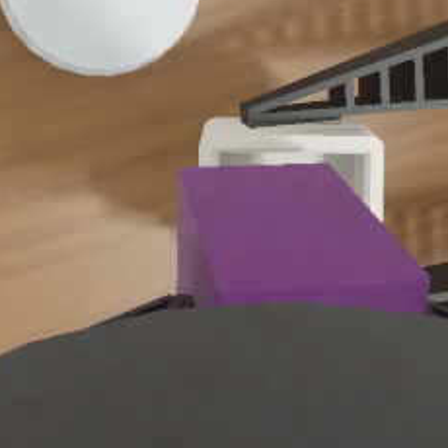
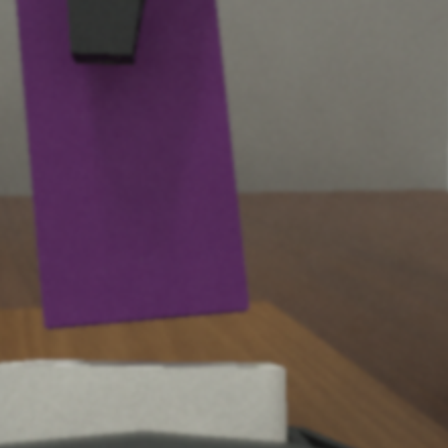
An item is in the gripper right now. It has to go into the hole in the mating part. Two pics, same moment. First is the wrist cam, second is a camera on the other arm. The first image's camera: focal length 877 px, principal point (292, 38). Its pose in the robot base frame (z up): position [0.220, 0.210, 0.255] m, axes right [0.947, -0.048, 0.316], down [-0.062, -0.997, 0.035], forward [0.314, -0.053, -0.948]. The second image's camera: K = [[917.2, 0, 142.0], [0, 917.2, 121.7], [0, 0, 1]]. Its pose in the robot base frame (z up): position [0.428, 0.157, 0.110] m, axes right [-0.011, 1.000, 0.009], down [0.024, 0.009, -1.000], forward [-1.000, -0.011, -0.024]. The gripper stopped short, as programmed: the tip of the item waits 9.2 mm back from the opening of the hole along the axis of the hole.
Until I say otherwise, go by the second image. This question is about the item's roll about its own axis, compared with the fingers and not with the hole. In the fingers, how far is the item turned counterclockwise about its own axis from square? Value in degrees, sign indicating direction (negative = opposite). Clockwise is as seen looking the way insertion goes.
-1
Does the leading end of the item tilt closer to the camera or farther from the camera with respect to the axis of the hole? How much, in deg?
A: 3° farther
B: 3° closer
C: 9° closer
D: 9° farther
D
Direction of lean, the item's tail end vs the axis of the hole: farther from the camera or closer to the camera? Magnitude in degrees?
Closer, 9°
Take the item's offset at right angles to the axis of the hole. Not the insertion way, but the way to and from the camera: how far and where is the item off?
8.8 mm too far from the camera
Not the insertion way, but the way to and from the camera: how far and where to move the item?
8.8 mm closer to the camera
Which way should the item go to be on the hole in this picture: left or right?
left
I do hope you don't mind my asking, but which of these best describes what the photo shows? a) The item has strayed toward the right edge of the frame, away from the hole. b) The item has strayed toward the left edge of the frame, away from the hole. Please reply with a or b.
a
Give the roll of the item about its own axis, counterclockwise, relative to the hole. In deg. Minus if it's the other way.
0
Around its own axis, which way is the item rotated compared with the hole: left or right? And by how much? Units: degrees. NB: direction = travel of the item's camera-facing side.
0°
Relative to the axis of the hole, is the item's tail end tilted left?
Yes
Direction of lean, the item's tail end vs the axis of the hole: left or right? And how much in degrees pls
Left, 6°
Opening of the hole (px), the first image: (290, 227)
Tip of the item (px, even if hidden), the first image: (252, 236)
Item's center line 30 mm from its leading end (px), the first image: (280, 296)
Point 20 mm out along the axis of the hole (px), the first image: (296, 253)
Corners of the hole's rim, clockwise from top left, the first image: (217, 153), (365, 154), (362, 300), (215, 300)
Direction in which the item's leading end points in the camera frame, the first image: [-0.22, -0.15, 0.96]
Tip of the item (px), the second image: (152, 308)
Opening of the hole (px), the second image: (146, 364)
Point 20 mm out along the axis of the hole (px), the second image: (147, 241)
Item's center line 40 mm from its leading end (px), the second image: (130, 82)
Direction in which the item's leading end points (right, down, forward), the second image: [0.10, 0.99, -0.09]
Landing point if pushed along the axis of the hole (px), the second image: (152, 363)
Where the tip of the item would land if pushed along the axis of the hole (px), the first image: (251, 225)
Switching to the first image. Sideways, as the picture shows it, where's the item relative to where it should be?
Too far left
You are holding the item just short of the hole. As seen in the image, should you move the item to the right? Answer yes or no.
Yes
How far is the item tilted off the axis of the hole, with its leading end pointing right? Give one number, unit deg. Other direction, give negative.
-8
